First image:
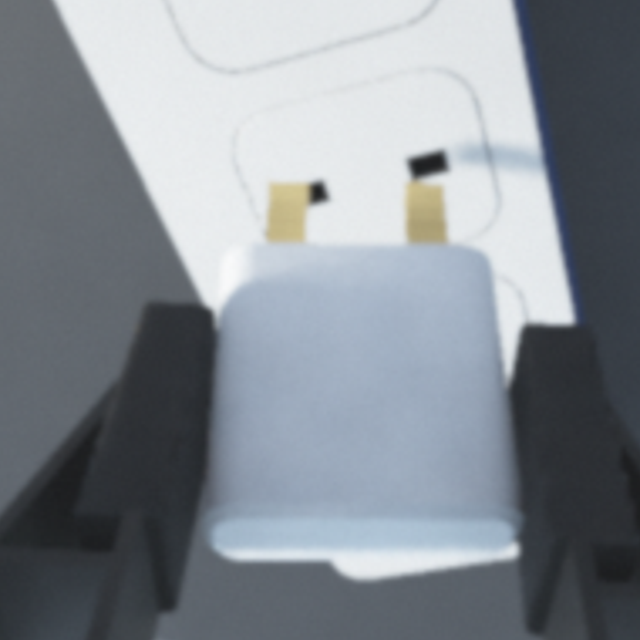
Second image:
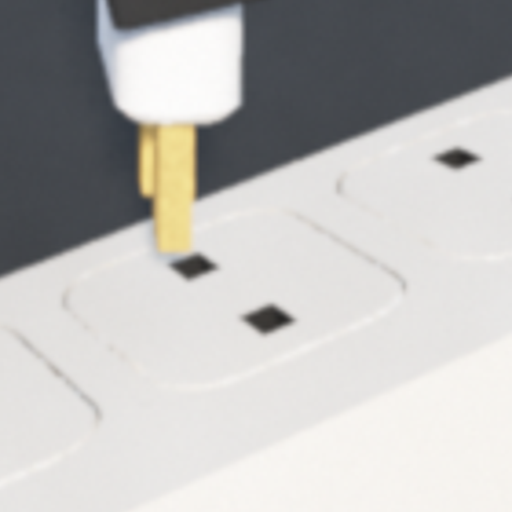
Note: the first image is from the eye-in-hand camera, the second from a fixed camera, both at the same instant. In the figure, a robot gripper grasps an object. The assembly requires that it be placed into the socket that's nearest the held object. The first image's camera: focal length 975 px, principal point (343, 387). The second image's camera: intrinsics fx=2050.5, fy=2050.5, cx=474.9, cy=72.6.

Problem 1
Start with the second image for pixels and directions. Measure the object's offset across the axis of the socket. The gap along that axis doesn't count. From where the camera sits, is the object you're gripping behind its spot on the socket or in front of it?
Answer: In front
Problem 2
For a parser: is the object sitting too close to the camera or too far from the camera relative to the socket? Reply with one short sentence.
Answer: It is too close to the camera.
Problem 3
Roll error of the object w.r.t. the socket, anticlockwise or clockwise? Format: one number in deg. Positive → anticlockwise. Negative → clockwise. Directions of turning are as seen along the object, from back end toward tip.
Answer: -18.8
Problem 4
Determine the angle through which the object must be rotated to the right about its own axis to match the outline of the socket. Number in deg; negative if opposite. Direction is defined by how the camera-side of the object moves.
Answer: 18.8
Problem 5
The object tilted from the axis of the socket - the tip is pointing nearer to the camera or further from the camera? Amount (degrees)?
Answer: Nearer, 4.1°
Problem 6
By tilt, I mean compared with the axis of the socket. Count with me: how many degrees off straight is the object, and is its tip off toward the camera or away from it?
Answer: 4.1 degrees, toward the camera.
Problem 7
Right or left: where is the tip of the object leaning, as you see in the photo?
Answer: left
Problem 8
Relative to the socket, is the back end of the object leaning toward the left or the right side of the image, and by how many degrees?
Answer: Toward the right side, 13.3 degrees
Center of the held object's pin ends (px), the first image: (355, 188)
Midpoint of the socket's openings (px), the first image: (367, 180)
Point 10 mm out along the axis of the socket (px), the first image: (365, 210)
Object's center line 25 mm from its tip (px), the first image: (358, 307)
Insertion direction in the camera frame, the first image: [0.05, -0.66, 0.75]
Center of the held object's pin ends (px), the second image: (164, 216)
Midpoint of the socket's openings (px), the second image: (229, 291)
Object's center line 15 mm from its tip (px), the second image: (165, 101)
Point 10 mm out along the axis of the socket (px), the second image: (213, 222)
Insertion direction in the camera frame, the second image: [0.16, 0.92, 0.36]
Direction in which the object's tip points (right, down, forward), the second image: [-0.05, 0.97, 0.25]
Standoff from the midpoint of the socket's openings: 13 mm
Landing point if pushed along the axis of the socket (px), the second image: (186, 309)
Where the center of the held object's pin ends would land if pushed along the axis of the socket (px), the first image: (358, 149)
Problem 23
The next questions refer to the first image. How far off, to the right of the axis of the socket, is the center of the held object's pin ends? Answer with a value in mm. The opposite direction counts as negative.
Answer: -2
